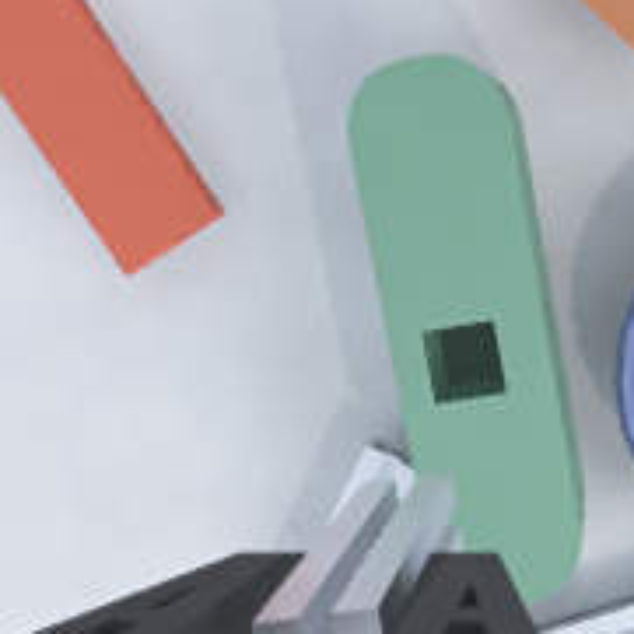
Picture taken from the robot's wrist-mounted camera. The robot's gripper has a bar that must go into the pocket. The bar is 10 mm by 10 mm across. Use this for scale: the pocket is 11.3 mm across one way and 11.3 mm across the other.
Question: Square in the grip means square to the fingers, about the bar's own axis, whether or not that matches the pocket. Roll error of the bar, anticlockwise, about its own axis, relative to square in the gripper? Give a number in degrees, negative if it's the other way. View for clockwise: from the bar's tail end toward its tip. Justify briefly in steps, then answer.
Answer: Across its tip, its midline runs from (370, 526) to (458, 514)
Square in the fingers, that would run from (369, 520) to (458, 520)
So it's rolled about 8° anticlockwise
=> 8

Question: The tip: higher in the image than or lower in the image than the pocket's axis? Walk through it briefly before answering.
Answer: Tip at (414, 520), pocket at (464, 362)
Gap along the axis ≈ 67.1 mm
Pushed straight in, it lands at (469, 423)
Its miss has a component of 60.7 px toward the bottom of the picture
Scale that way ≈ 6.47 px/mm
Offset = 60.7 / 6.47 = 9.4 mm
=> lower

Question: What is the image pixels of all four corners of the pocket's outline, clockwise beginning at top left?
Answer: (421, 332), (493, 320), (507, 392), (435, 404)

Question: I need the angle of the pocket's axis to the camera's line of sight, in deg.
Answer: 9 degrees

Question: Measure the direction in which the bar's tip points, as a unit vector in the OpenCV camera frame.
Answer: [0.00, -0.24, 0.97]

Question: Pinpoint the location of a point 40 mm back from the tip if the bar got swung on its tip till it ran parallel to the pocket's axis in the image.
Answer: (355, 623)
